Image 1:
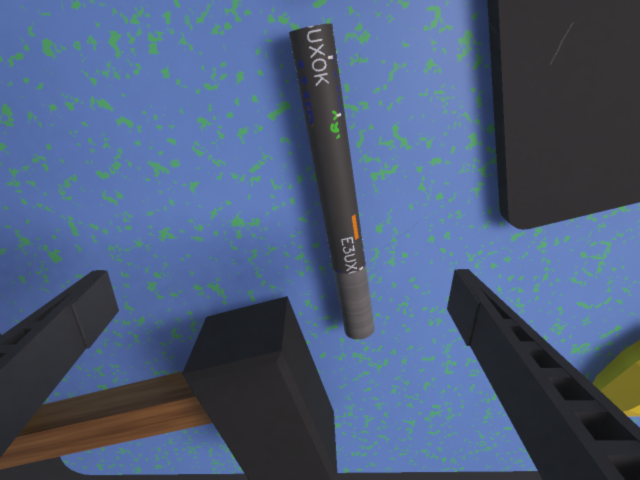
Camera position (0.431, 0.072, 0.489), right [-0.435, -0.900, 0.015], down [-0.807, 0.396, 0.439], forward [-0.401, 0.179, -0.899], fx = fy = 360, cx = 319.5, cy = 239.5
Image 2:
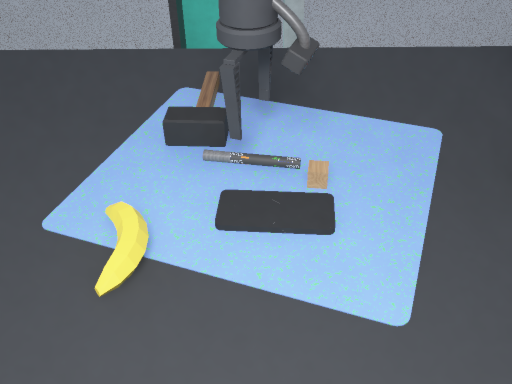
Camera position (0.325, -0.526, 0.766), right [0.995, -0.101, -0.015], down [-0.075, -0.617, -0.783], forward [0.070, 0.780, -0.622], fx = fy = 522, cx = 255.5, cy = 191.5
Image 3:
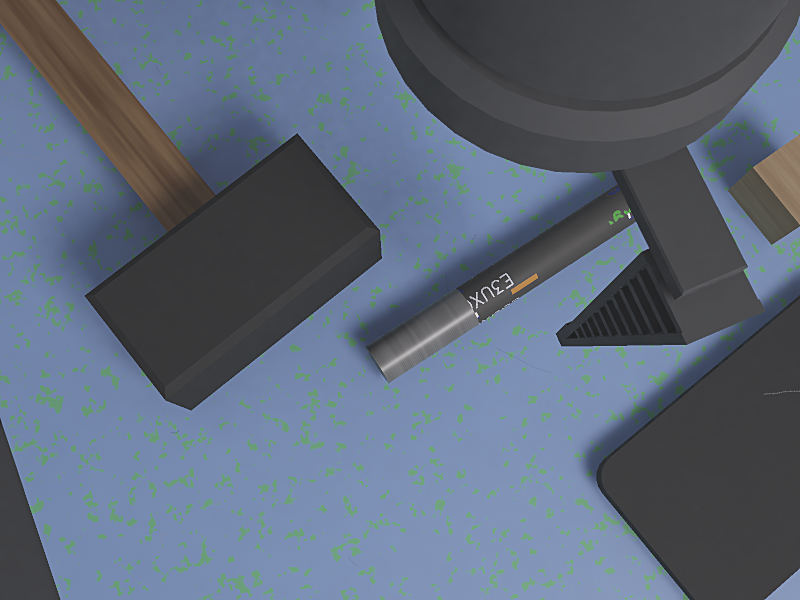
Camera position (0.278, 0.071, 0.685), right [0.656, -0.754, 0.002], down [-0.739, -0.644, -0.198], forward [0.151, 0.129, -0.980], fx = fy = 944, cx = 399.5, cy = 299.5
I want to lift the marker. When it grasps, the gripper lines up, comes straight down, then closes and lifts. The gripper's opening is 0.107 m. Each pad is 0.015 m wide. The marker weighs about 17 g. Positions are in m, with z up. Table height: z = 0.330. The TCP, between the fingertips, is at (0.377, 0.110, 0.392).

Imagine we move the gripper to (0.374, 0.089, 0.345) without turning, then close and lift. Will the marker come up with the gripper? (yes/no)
no

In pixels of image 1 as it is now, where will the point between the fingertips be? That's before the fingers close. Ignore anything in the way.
(338, 215)

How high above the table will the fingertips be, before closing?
0.015 m
